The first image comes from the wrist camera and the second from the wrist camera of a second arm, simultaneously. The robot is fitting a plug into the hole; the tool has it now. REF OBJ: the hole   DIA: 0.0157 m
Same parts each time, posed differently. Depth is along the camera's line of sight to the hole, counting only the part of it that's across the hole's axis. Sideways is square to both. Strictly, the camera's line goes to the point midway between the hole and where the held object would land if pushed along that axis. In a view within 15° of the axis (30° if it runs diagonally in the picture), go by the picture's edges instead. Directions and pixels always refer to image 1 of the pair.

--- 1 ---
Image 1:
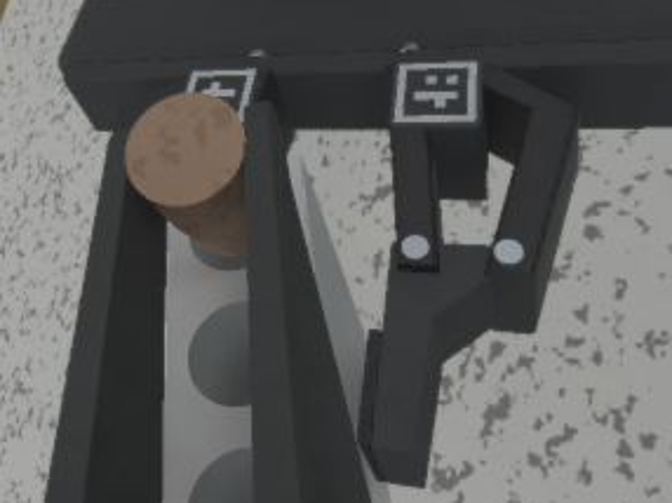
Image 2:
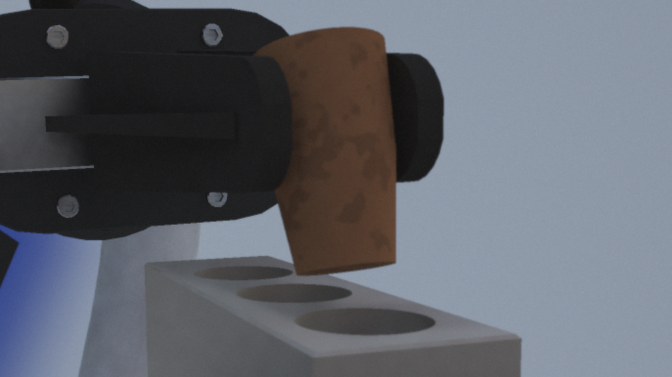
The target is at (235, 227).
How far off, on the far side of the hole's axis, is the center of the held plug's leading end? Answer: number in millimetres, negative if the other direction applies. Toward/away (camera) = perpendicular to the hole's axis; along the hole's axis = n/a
-2.7

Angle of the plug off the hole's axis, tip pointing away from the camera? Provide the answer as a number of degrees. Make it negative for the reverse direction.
14

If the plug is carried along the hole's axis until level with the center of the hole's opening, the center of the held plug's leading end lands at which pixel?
(242, 239)

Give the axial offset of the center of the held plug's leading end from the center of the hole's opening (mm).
5.6

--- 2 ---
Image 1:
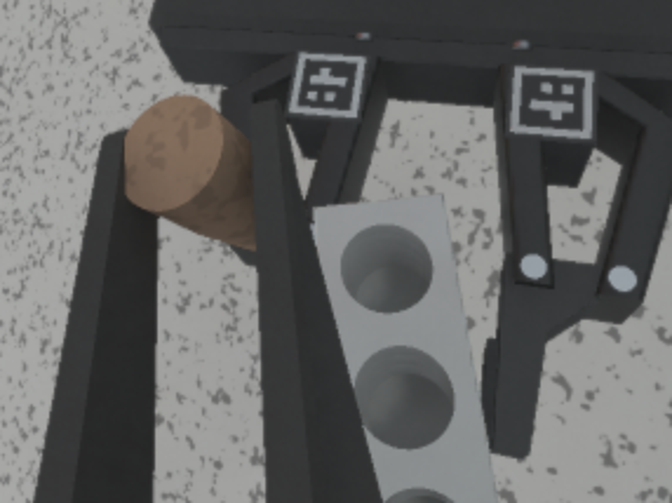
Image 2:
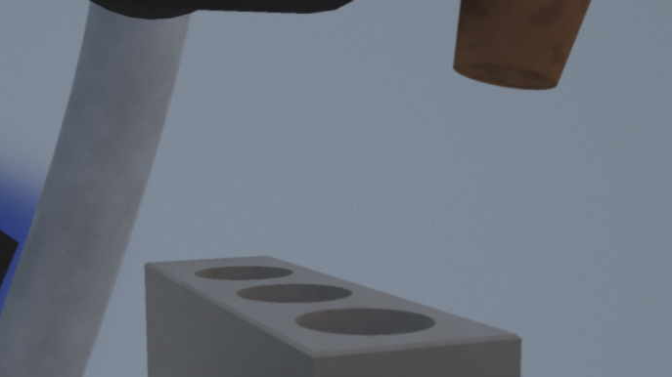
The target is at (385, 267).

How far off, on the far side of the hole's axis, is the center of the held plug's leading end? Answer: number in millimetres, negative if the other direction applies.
6.5

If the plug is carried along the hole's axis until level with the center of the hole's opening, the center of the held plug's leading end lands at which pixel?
(292, 265)

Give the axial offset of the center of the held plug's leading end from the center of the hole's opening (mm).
27.0

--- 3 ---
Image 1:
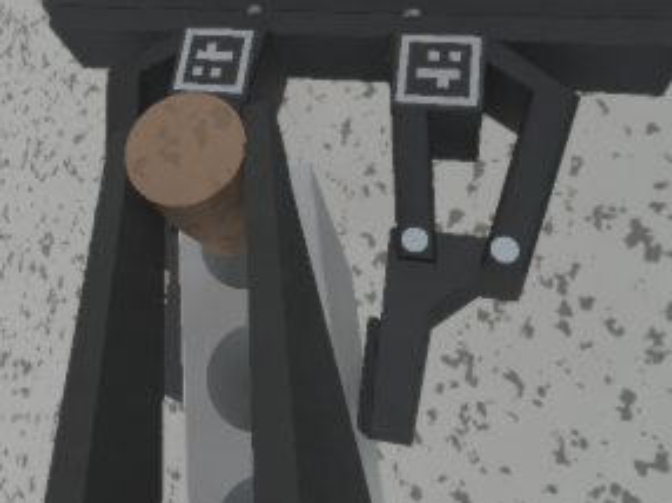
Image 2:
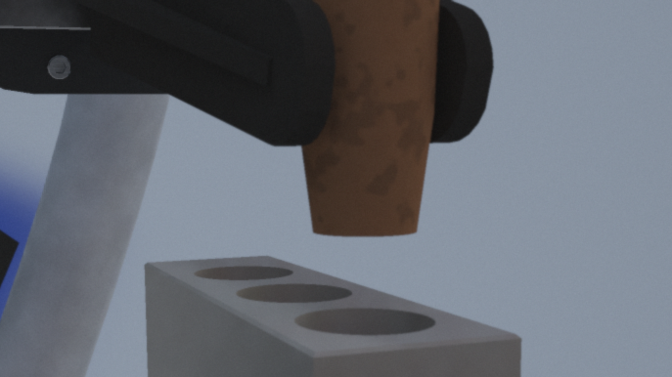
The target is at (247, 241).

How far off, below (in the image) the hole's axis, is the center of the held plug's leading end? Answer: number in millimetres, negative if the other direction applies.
0.0

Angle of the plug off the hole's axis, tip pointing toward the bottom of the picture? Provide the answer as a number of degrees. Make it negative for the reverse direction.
0

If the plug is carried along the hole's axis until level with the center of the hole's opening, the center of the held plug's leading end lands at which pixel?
(247, 241)

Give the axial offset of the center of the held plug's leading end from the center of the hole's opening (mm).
10.1

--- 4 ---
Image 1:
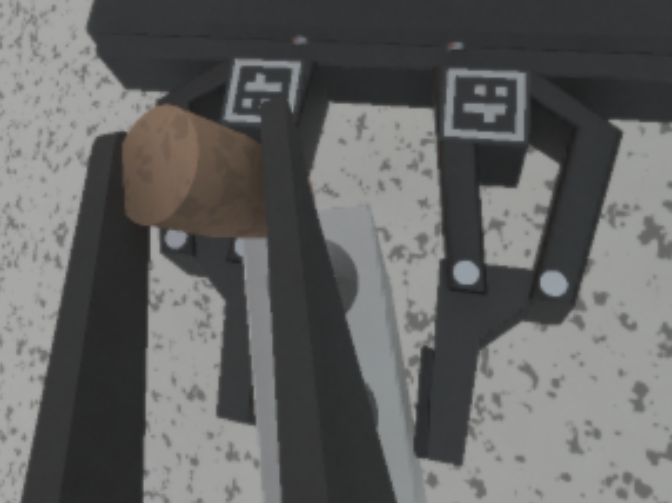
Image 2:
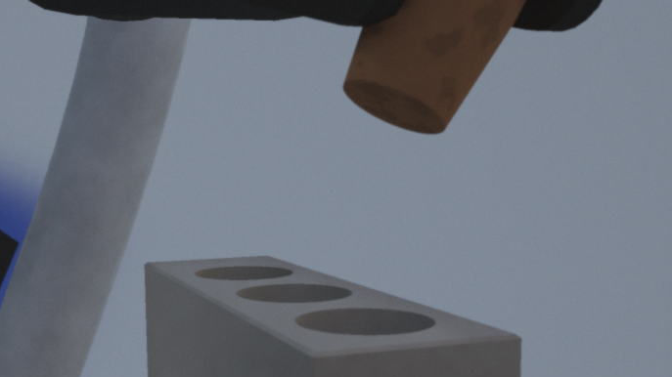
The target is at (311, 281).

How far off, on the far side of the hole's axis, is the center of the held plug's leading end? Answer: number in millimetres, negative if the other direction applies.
5.8

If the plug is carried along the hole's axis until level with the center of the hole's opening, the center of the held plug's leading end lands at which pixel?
(306, 246)

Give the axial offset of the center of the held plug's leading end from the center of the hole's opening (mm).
23.5

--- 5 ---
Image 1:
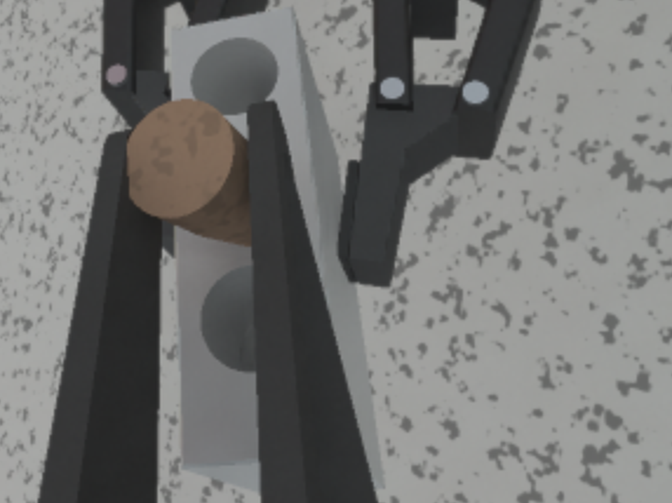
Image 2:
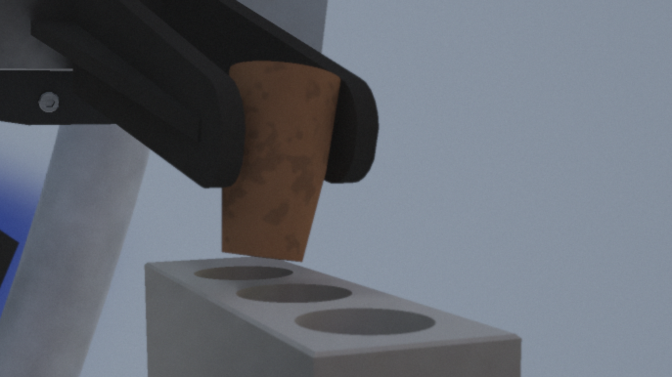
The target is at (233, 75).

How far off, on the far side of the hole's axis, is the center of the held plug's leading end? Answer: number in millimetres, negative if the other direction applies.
-26.1

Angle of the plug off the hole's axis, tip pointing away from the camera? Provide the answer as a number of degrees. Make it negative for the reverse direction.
1

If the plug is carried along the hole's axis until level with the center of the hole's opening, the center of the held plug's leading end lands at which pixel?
(259, 219)

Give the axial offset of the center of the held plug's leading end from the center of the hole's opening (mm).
4.3

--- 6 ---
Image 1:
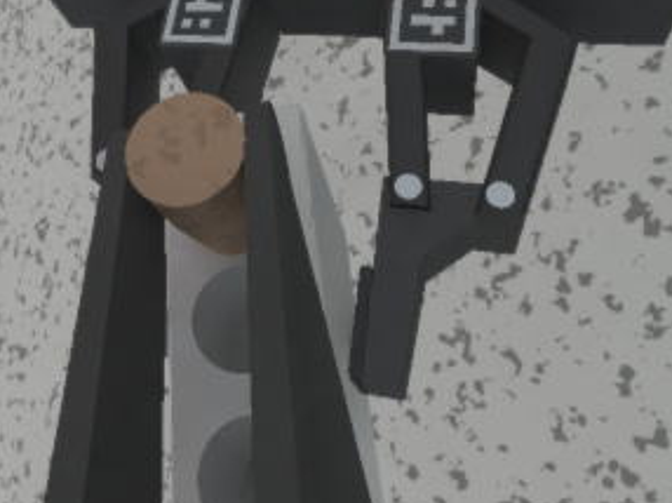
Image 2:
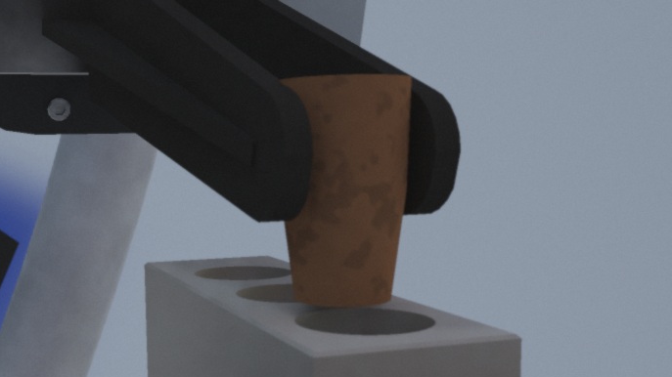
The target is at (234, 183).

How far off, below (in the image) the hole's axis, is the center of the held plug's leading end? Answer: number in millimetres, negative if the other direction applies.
6.5

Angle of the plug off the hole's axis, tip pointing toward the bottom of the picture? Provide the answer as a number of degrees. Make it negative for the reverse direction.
0

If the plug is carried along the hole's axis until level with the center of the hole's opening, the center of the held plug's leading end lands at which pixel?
(234, 222)

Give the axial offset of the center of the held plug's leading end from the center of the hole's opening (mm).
1.5
